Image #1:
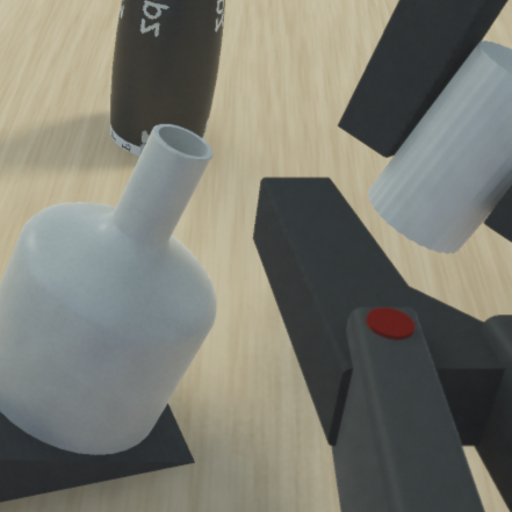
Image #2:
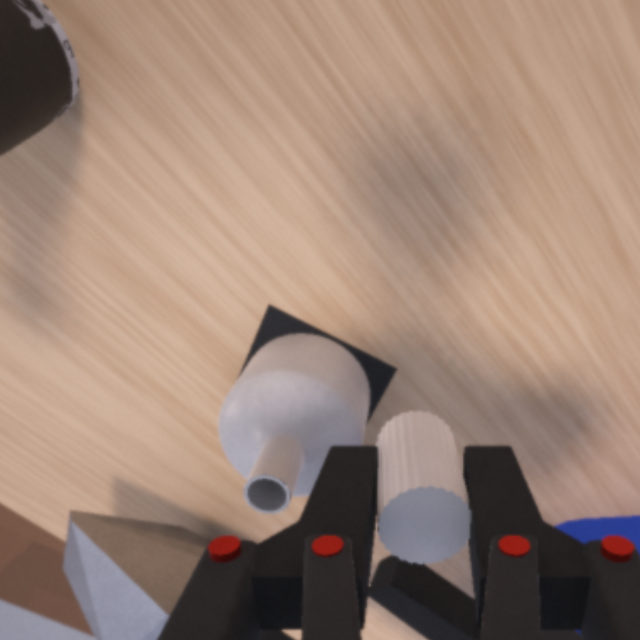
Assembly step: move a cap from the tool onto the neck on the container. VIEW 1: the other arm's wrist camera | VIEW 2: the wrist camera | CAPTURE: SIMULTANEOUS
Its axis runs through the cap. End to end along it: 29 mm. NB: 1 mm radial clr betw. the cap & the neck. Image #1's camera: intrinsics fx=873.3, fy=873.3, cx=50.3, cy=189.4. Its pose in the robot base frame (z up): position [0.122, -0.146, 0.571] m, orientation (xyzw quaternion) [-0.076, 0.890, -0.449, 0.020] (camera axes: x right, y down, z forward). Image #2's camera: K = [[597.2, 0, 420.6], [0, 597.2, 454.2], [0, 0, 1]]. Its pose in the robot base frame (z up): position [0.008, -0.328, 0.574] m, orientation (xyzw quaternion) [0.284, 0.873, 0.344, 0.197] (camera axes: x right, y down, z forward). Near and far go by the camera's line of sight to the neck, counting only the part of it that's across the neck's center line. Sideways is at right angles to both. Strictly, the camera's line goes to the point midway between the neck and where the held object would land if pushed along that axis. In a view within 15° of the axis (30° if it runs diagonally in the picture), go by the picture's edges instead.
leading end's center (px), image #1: (413, 218)
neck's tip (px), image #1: (183, 141)
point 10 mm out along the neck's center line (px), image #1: (207, 92)
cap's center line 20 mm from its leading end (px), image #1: (492, 120)
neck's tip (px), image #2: (267, 495)
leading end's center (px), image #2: (415, 445)
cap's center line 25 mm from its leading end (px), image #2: (424, 513)
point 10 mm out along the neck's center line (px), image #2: (257, 520)
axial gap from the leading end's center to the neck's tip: 6 mm
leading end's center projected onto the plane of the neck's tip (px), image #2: (415, 432)
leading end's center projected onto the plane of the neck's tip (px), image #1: (394, 246)
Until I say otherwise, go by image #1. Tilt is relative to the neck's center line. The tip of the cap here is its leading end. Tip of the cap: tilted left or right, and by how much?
Left by 4°
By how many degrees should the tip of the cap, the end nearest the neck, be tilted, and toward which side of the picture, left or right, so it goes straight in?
4° to the right
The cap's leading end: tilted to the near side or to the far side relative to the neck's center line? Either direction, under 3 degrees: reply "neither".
neither
